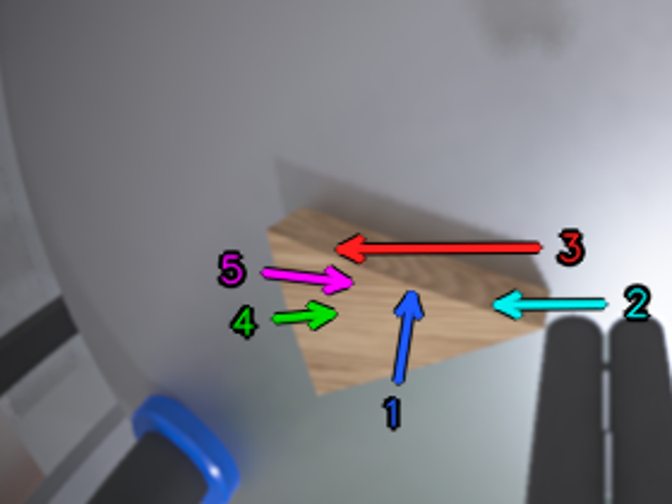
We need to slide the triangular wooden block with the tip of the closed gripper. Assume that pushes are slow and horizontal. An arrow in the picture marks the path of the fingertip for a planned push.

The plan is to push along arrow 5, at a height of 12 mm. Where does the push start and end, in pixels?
From (265, 272) to (347, 282)

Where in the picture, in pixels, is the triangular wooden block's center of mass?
(377, 306)

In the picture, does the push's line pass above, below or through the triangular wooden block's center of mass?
Above it

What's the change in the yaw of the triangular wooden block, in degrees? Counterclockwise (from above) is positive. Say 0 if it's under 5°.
-10
